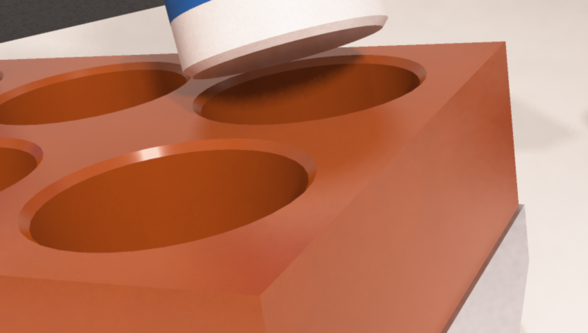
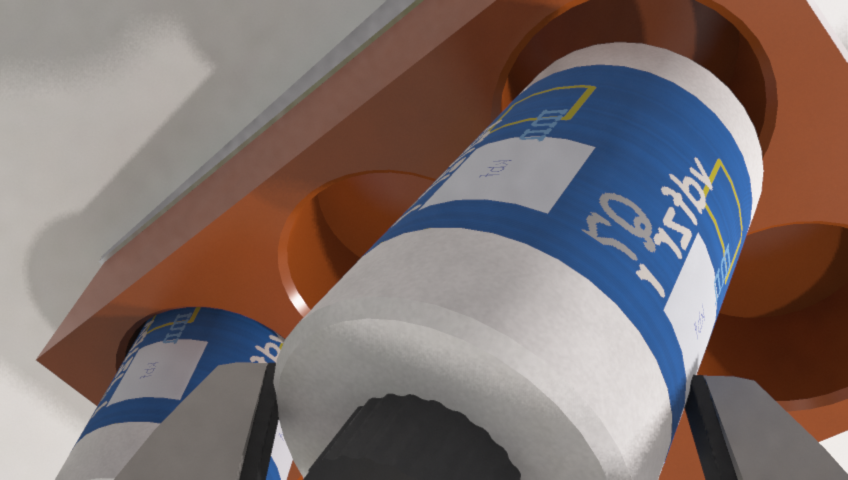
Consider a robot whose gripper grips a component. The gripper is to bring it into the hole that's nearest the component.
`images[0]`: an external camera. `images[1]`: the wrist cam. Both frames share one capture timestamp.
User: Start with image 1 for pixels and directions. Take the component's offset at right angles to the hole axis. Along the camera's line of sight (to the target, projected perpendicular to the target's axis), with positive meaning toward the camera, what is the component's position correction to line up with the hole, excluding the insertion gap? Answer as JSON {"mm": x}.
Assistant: {"mm": -1.7}
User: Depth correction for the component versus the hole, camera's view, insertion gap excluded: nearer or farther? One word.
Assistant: farther
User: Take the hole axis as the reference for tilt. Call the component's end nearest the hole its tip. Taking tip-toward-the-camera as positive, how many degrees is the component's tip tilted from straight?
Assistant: 19 degrees
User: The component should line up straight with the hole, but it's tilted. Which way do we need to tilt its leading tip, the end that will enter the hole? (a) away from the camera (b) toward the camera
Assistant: a
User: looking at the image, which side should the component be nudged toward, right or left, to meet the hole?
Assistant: right
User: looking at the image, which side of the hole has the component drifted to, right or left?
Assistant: left
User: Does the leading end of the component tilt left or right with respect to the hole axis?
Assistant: Right
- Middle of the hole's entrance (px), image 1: (308, 86)
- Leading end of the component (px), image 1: (287, 53)
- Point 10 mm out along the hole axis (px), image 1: (303, 50)
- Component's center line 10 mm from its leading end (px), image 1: (277, 16)
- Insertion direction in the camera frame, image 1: [0.14, 0.93, 0.33]
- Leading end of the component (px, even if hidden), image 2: (630, 161)
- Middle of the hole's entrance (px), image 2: (630, 121)
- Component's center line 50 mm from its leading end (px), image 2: (552, 285)
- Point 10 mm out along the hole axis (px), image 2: (633, 143)
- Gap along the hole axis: 10.2 mm
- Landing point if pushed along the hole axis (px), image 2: (627, 139)
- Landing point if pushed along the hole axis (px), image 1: (293, 90)
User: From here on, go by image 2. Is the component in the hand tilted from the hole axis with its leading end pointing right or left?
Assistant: Right
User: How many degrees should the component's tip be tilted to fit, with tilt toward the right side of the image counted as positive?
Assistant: -19°
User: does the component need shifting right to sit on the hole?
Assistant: yes
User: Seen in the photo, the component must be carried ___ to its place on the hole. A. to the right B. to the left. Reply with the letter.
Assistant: A
